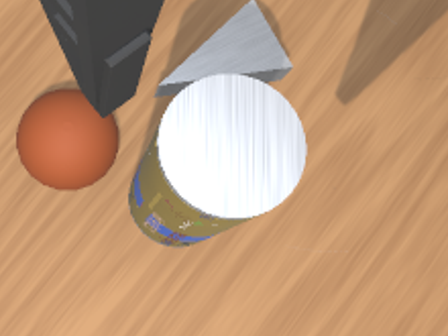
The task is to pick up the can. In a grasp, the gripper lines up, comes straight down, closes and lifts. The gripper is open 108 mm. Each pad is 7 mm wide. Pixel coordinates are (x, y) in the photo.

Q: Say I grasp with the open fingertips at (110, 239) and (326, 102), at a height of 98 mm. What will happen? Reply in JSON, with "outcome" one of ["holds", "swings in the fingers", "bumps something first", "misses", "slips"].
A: {"outcome": "holds"}
